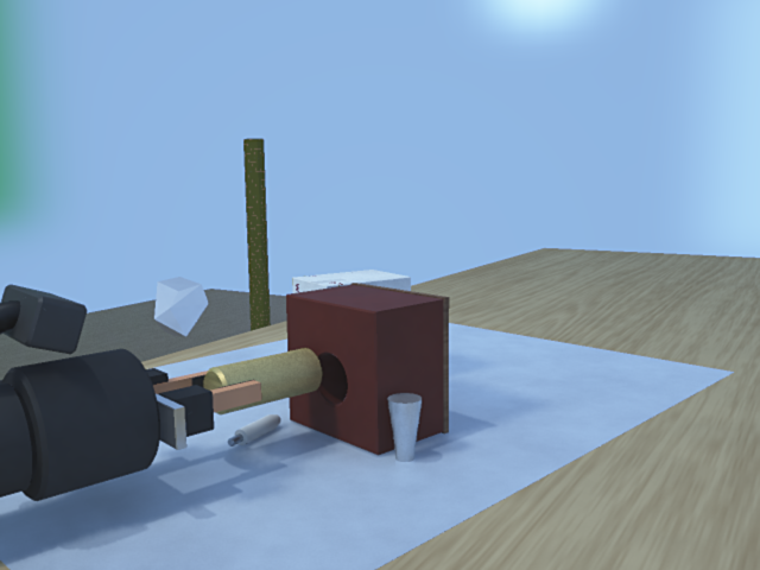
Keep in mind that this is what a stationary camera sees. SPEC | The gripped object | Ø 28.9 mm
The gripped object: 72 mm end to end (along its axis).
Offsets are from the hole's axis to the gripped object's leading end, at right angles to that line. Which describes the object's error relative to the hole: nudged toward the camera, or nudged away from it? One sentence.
It's nudged away from the camera.

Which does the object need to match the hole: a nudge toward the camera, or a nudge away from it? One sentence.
It needs a nudge toward the camera.

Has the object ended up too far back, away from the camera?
Yes

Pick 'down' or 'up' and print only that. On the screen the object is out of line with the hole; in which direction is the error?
up
